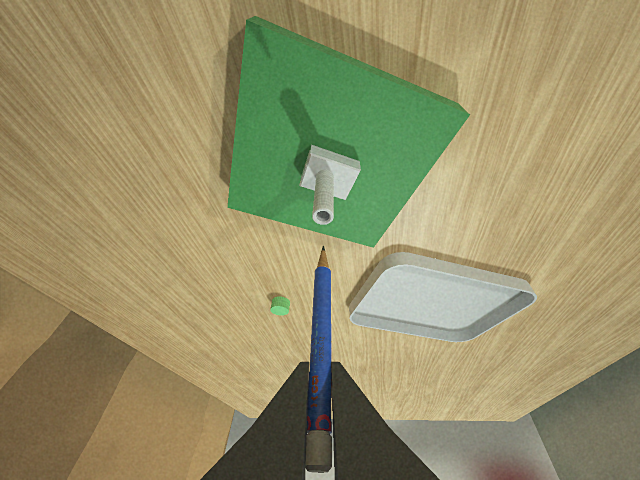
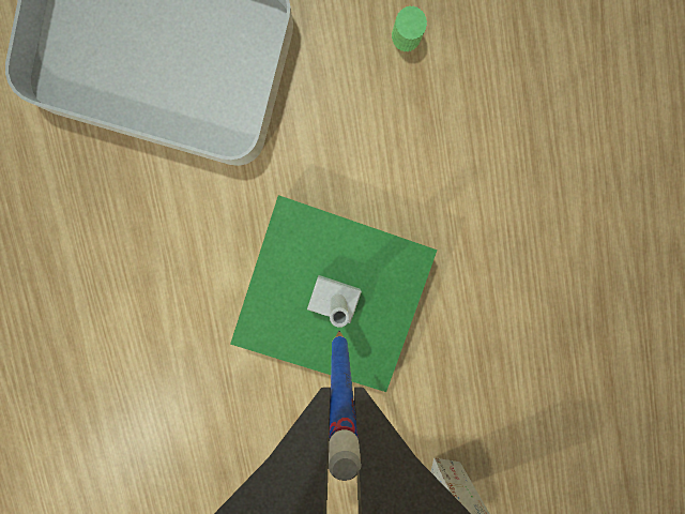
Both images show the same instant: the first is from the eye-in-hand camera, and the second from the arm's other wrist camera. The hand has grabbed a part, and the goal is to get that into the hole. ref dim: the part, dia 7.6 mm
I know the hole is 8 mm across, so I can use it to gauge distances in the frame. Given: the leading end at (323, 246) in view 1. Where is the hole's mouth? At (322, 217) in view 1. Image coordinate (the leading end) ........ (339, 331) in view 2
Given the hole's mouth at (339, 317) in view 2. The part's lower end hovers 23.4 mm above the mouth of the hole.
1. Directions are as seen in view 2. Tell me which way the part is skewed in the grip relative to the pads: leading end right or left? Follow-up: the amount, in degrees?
2° left

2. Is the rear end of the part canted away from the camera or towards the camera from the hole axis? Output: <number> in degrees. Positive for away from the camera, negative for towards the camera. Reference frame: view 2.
+2

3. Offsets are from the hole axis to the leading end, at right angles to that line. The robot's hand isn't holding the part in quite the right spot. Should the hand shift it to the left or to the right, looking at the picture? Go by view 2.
It should shift it to the right.

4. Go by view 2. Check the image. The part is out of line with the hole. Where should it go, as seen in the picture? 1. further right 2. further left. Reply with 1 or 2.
1
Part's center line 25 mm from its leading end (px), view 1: (322, 286)
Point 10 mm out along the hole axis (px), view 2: (340, 322)
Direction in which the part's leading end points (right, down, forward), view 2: [-0.03, -0.10, 0.99]
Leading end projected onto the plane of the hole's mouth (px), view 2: (338, 318)
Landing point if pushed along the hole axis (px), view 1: (324, 216)

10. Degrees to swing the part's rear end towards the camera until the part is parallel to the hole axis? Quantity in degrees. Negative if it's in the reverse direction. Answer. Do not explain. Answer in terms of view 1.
-2

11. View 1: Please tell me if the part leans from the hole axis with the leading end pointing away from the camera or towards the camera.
Away
